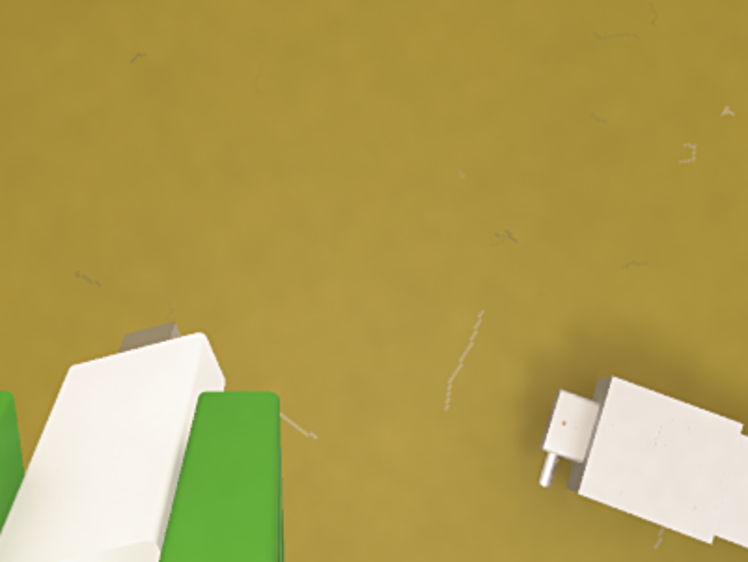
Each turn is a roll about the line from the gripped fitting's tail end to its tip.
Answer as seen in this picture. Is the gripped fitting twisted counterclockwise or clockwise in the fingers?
Counterclockwise
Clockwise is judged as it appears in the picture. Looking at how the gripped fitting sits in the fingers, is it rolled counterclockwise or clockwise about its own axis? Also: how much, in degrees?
Counterclockwise, 17 deg
